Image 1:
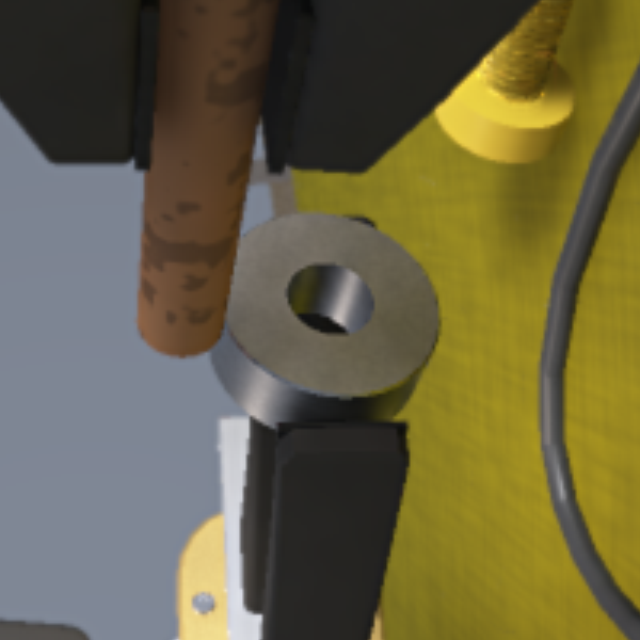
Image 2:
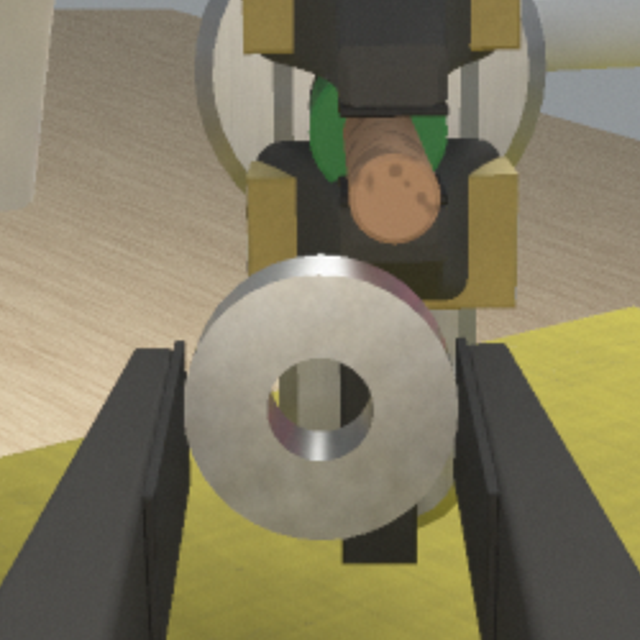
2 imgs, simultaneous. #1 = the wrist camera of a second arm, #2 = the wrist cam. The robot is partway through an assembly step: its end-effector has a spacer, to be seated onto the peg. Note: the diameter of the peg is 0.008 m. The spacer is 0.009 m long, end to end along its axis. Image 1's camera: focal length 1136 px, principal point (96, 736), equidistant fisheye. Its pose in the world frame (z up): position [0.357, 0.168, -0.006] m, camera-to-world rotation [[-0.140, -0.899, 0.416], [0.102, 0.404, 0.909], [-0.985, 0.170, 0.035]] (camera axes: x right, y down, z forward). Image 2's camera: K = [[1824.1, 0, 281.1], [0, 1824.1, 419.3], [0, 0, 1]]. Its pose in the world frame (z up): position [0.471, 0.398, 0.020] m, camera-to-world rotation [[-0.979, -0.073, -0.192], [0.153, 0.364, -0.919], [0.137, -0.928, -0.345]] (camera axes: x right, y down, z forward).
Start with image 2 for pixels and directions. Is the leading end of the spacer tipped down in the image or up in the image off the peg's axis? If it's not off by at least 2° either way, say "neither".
neither

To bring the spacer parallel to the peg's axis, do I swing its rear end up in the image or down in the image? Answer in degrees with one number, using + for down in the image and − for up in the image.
1

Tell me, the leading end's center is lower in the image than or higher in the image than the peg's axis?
lower

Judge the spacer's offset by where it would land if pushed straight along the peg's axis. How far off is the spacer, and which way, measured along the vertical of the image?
15.7 mm toward the bottom
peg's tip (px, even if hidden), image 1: (179, 325)
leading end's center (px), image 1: (330, 298)
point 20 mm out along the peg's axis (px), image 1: (167, 429)
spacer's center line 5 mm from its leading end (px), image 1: (321, 325)
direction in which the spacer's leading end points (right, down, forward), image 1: [0.01, -0.23, -0.97]
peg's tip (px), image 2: (395, 199)
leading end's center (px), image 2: (321, 383)
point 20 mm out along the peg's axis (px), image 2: (405, 240)
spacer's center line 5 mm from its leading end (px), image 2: (321, 397)
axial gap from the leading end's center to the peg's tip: 3.9 mm
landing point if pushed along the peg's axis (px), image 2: (321, 372)
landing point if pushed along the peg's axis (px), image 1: (337, 275)

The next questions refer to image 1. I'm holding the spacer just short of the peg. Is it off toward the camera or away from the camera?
It's off away from the camera.
